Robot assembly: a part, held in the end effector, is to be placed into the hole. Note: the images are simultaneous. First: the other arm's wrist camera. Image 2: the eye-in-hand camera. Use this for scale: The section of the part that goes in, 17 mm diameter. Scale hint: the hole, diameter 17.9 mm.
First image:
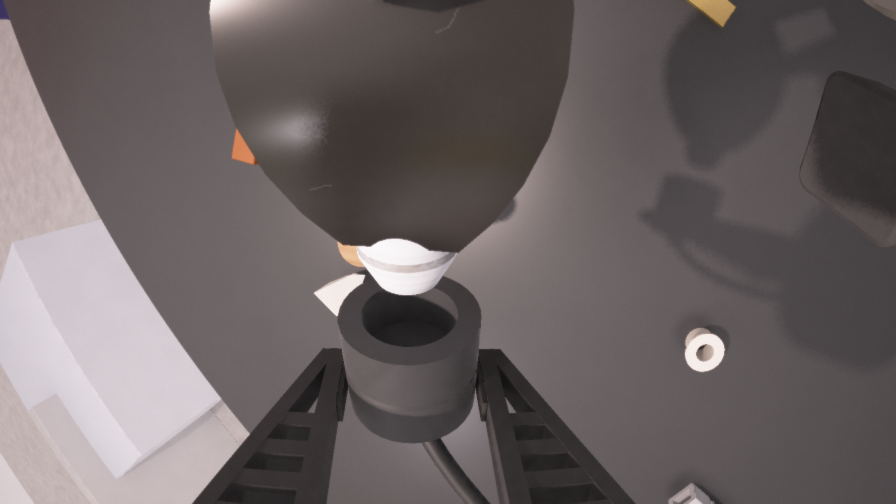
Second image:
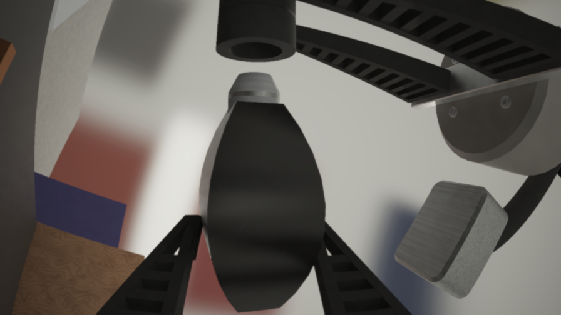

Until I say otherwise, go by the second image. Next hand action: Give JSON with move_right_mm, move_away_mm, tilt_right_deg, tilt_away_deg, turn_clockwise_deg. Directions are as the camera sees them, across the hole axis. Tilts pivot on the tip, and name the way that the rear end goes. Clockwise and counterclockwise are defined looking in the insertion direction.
{"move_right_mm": 0.0, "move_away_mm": 0.0, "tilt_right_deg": 0, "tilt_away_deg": 0, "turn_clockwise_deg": 0}
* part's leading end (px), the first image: x=408, y=275
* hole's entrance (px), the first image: x=409, y=313
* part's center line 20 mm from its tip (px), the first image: x=405, y=169
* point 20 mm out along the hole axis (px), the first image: x=406, y=218
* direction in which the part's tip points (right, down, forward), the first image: [-0.02, 0.83, 0.55]
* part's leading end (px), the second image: x=254, y=76
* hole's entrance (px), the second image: x=255, y=51
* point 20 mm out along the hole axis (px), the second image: x=253, y=109
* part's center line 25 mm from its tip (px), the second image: x=253, y=151
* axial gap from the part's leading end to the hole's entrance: 8.7 mm
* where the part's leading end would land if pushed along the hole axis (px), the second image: x=255, y=51
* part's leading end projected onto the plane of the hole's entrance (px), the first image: x=409, y=313
